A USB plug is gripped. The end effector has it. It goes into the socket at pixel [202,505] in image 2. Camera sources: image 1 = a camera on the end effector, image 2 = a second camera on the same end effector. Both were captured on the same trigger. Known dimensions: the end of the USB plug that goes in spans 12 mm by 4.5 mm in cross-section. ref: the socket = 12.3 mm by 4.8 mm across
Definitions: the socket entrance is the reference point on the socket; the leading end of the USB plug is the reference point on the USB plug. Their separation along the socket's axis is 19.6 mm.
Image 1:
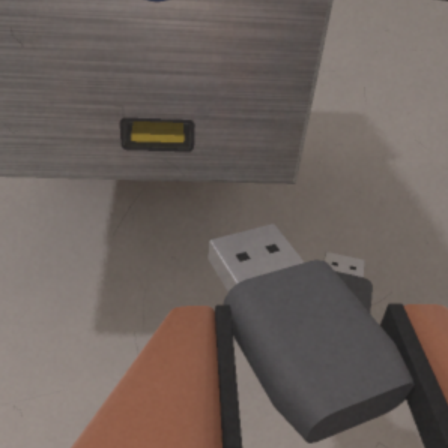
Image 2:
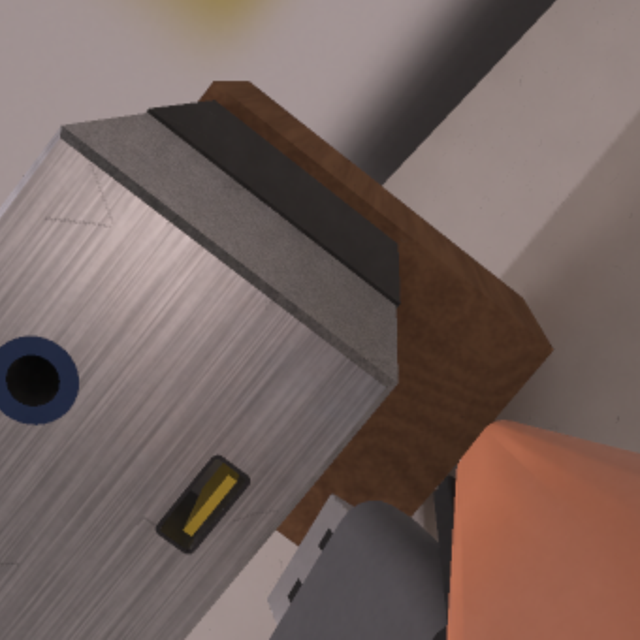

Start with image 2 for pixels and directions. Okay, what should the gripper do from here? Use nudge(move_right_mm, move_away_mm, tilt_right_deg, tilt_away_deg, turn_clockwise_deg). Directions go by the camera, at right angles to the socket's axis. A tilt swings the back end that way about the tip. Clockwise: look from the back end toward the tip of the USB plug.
nudge(-14.0, 9.7, -13, 17, 3)
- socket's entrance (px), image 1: x=157, y=135
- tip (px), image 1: x=240, y=241
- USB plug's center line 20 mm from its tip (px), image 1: x=301, y=327
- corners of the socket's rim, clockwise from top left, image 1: x=122, y=120, x=191, y=123, x=191, y=149, x=124, y=147
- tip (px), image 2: x=316, y=555
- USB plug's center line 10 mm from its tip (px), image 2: x=340, y=593
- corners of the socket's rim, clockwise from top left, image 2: x=216, y=457, x=247, y=480, x=188, y=551, x=158, y=529
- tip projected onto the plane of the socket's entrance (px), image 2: x=330, y=466
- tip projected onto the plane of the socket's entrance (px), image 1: x=230, y=184
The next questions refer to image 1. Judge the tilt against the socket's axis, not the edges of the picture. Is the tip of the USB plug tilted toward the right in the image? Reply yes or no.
no
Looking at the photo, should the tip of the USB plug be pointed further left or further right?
It should be pointed further right.
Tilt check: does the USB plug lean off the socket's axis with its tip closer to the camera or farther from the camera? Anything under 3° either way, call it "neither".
closer
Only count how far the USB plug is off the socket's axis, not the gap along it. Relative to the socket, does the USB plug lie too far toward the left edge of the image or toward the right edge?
It lies too far toward the right edge.
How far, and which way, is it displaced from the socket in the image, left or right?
12.9 mm right
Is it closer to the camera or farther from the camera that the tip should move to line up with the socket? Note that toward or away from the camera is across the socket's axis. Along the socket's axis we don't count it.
closer
